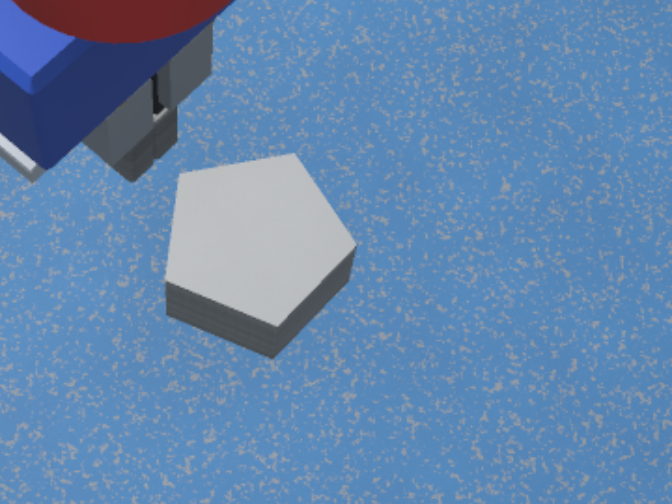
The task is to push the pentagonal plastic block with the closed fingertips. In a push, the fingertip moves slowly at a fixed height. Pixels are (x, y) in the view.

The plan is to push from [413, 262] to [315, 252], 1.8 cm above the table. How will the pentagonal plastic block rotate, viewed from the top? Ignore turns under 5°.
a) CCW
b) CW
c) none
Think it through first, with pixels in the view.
In the view, it goes mostly left.
The center of mass is at [253, 253]. Projected to the push's height, it's at [253, 245].
The push's line passes through the center of mass.
Pushing left, through the center of mass, slides it with almost no turn.
Answer: c
